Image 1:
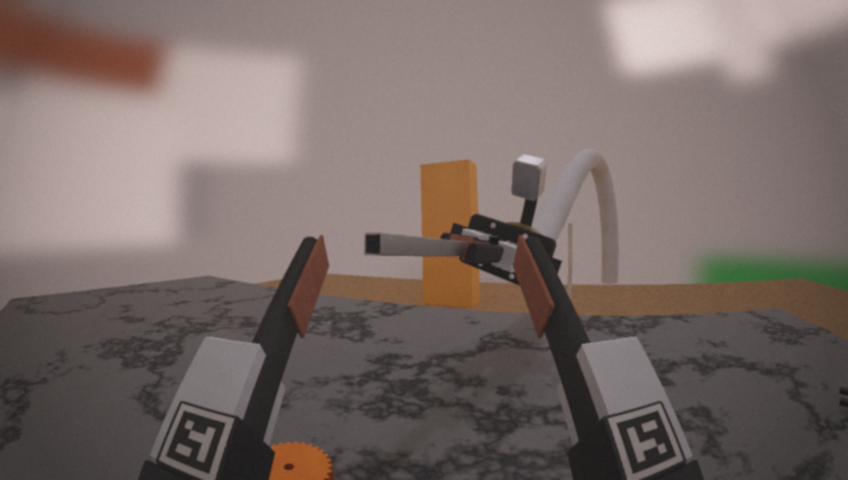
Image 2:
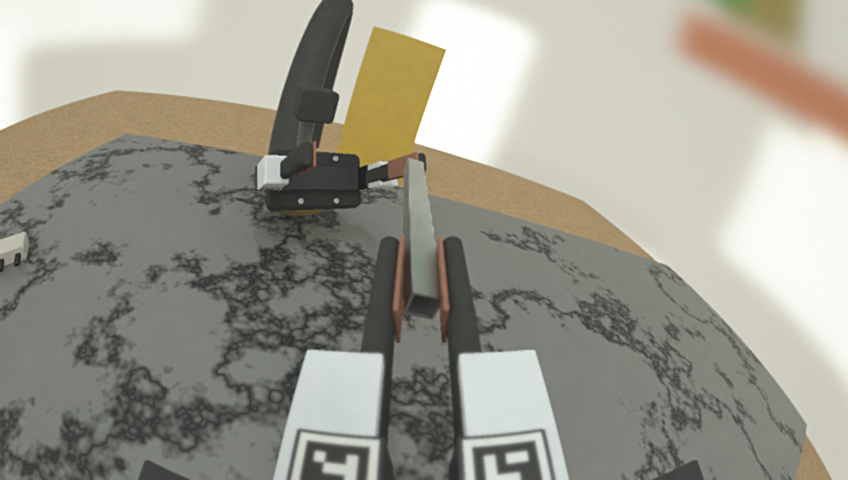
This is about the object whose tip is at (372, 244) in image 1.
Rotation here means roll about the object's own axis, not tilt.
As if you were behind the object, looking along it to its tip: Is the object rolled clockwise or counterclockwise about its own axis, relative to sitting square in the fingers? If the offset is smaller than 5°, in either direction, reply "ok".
clockwise
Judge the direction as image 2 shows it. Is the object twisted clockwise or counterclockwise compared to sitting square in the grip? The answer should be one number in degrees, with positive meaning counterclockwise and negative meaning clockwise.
-19
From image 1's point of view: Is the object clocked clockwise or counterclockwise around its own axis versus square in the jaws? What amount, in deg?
counterclockwise, 19°
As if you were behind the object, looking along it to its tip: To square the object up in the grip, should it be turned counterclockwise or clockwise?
counterclockwise
